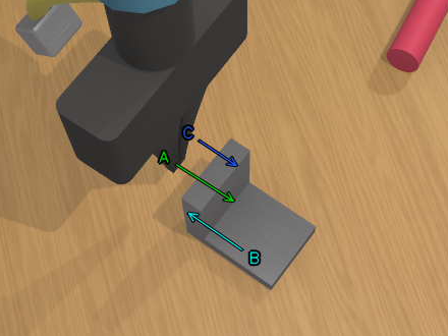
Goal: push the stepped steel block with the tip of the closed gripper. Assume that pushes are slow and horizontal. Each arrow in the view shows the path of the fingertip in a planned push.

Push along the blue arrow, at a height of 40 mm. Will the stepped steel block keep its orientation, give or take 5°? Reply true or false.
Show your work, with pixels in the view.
The push goes from [199, 140] to [236, 165].
In the view, it goes mostly right.
The center of mass is at [233, 209]. Projected to the push's height, it's at [233, 199].
The push's line passes above the center of mass.
Pushing right, above the center of mass, turns it clockwise.
Answer: false
